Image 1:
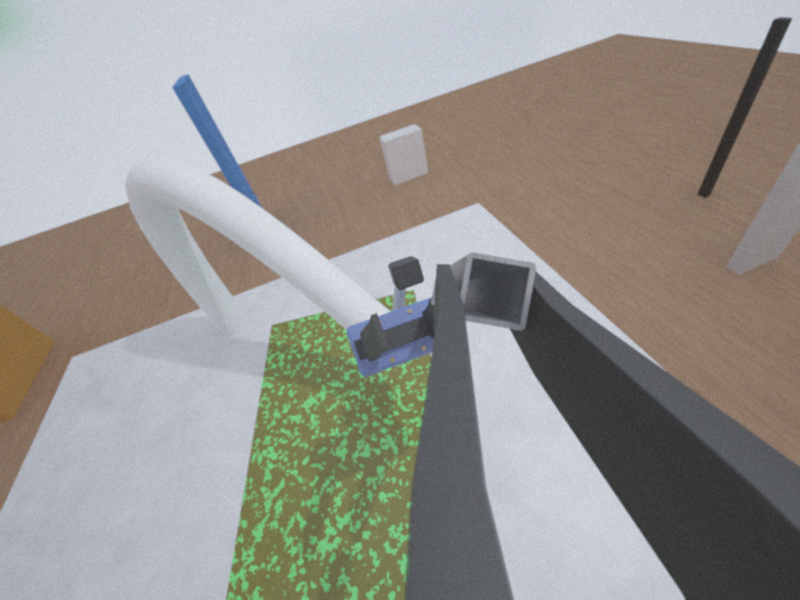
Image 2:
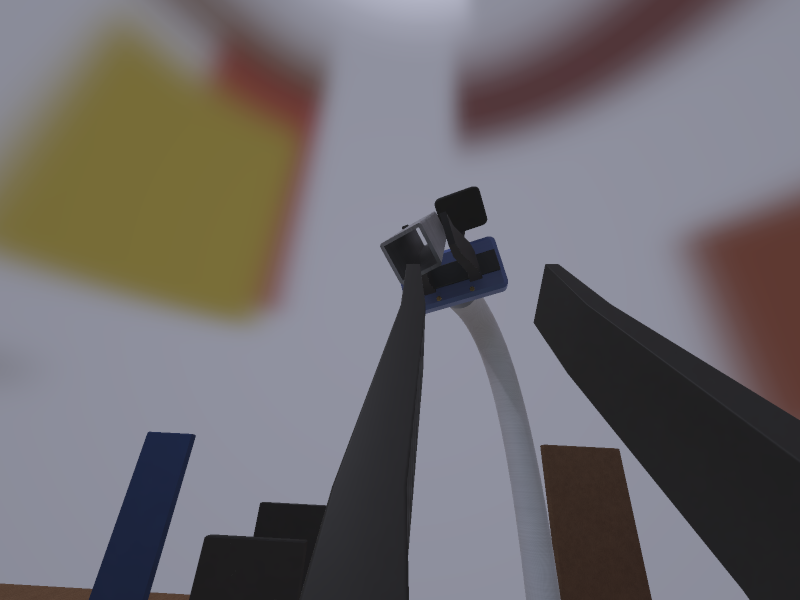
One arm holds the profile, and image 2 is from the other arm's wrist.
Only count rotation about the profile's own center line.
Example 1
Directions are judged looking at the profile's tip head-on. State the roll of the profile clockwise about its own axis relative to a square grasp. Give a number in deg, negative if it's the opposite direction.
-10
